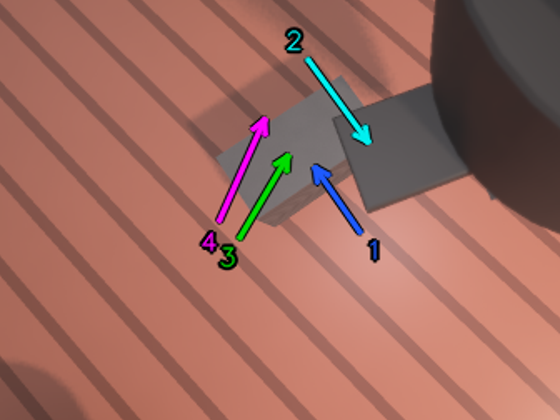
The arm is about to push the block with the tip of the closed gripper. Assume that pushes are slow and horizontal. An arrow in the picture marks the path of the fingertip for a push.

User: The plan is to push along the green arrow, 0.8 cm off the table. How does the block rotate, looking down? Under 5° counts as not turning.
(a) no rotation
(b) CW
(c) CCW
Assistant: b
